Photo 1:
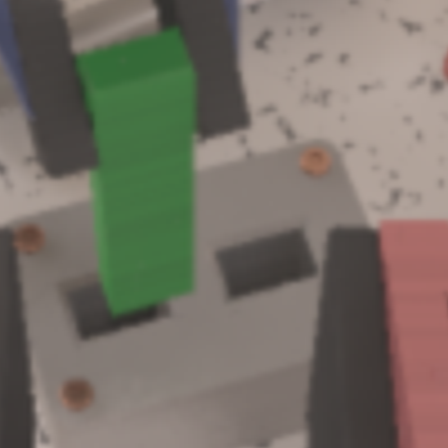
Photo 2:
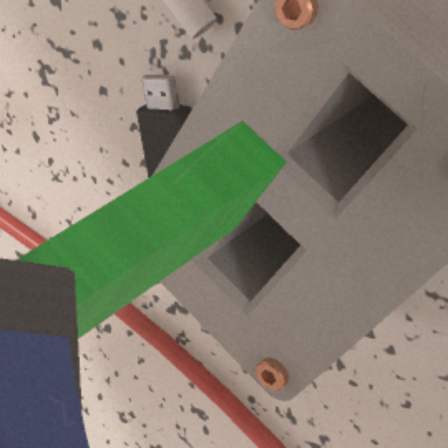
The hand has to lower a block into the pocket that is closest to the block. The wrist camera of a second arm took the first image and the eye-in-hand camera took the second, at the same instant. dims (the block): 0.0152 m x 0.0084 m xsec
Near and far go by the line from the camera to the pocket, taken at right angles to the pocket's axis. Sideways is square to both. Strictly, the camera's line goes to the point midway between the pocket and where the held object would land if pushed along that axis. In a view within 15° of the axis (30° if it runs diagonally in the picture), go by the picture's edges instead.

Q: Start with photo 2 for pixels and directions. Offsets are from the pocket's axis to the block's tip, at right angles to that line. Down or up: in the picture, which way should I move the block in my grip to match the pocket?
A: down
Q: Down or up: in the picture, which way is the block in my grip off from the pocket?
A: up
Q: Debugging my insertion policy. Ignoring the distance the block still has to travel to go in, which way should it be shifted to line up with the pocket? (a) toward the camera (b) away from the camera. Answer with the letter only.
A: a
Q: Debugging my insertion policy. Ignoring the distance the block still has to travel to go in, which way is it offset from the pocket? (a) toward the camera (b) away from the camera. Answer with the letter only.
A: b
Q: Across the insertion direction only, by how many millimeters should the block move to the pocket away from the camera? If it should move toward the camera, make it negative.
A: -5.4 mm
